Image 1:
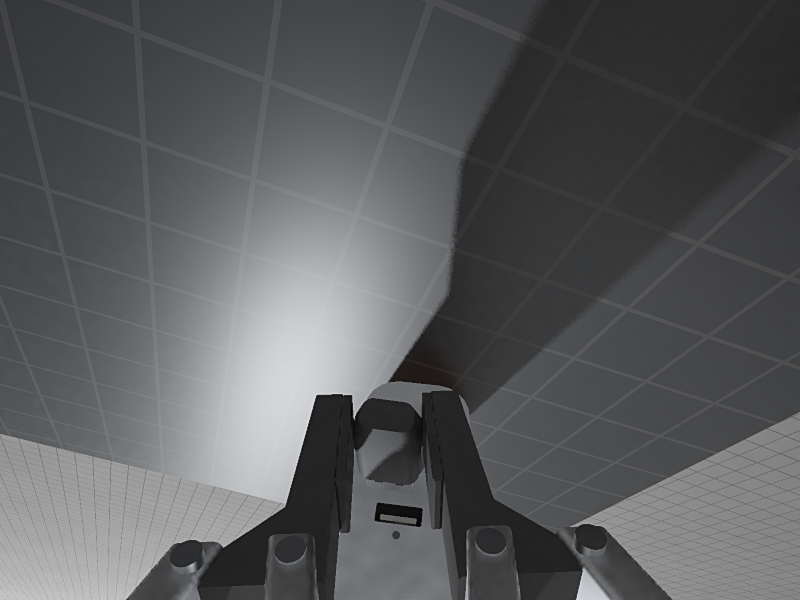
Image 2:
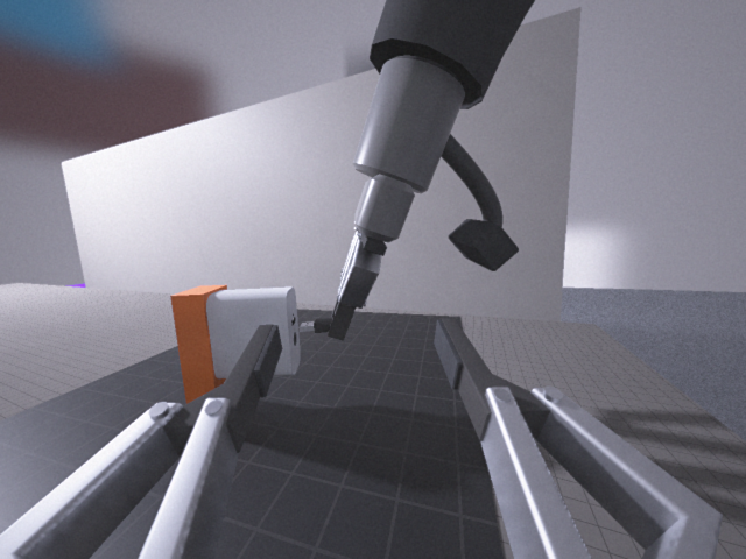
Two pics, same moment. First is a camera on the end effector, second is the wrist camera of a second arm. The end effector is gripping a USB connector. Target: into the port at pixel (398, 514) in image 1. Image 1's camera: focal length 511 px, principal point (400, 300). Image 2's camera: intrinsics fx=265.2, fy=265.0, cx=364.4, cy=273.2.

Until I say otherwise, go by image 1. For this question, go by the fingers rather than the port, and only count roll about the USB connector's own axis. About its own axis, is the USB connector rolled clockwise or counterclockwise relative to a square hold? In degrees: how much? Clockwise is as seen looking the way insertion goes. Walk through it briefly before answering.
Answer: Across its tip, its midline runs from (368, 478) to (412, 485)
Square in the fingers, that would run from (368, 482) to (413, 480)
So it's rolled about 11° clockwise
Answer: 11 degrees clockwise

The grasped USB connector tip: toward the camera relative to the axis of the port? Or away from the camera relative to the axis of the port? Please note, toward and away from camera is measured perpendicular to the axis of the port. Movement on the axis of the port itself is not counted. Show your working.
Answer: Image 1: tip at (390, 481), port at (398, 514)
Image 2: tip at (300, 327), port at (293, 321)
Let g be the gap along the axis, d the offset away from image 1's camera, and s the offset to the right in image 1
s ≈ -1.9 mm
In image 1 it looks 8.1 mm out along the axis: 0.33 g + 0.94 d + 0.02 s = 8.1
In image 2 it looks 5.8 mm out along the axis: 0.97 g + 0.1 d - 0.21 s = 5.8
Solving: g = 4.9 mm, d = 7.0 mm
Answer: Away

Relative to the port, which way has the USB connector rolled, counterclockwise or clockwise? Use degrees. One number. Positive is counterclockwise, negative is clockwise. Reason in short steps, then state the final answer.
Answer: Across its tip, its midline runs from (368, 478) to (412, 485)
Matched to the port, that would run from (368, 479) to (413, 484)
So it's rolled about 1° clockwise
Answer: -1

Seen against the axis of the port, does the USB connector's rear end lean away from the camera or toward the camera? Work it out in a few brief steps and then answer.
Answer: If it were straight, the USB connector would be seen about 22° from end-on
It's seen about 20° from end-on
Its rear end leans 22 - 20 = 2° toward the camera, so its tip points away from the camera
Answer: Toward

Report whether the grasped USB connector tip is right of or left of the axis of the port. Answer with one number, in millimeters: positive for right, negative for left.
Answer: -1.9

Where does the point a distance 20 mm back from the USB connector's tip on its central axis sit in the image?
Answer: (389, 451)

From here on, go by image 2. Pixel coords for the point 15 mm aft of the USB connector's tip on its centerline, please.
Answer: (318, 325)

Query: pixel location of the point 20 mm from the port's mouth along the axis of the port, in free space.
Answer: (318, 319)

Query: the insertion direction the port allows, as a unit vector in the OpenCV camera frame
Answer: [-1.00, 0.05, -0.03]

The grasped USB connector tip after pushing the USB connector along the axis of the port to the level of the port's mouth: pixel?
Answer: (295, 327)

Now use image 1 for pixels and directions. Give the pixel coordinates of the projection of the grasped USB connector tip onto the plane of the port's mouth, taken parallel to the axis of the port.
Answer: (390, 489)
